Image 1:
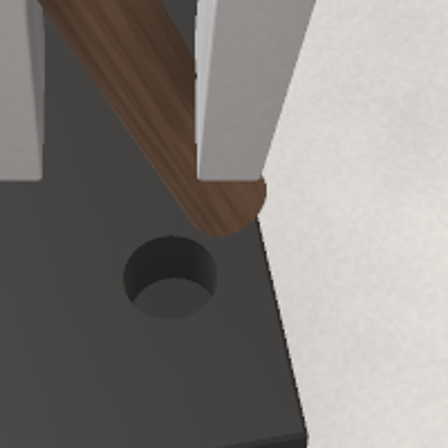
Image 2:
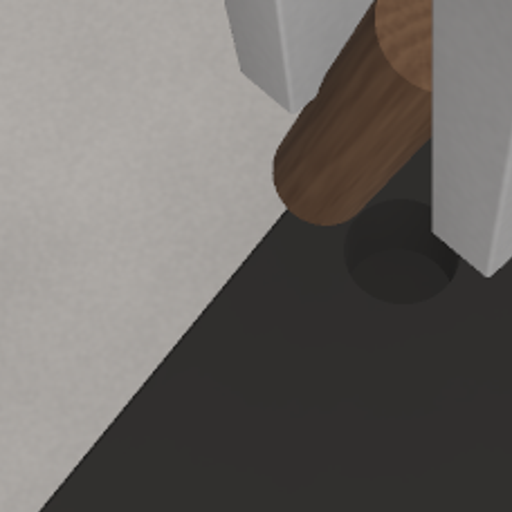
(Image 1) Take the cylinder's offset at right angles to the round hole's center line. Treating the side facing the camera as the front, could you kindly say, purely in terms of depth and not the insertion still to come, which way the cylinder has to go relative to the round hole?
Toward the front
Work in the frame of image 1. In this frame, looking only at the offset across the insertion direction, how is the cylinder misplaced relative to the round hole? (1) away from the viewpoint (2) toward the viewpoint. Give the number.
1
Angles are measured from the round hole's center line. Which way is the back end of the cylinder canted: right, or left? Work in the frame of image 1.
It's canted left.
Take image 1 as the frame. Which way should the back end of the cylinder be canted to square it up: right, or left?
It should be canted right.
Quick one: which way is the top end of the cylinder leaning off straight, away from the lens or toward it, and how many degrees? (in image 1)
Away from the lens, 3°
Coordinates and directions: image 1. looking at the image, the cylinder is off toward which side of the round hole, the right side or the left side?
the right side
